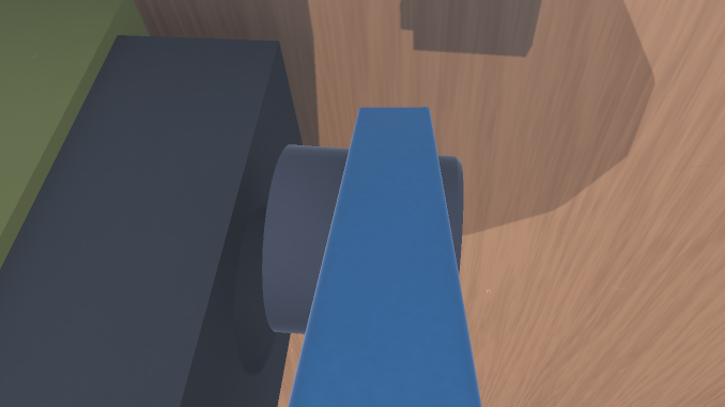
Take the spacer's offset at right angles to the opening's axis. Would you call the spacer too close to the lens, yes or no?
Yes
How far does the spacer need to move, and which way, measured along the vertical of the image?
9.1 mm toward the bottom
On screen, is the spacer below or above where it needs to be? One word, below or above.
above
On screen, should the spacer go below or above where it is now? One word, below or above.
below
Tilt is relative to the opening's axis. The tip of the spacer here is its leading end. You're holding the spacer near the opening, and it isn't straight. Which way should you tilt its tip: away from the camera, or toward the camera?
away
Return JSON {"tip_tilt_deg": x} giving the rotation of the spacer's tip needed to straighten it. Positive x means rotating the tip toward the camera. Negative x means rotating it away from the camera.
{"tip_tilt_deg": -2}
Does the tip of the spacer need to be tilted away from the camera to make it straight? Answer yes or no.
yes
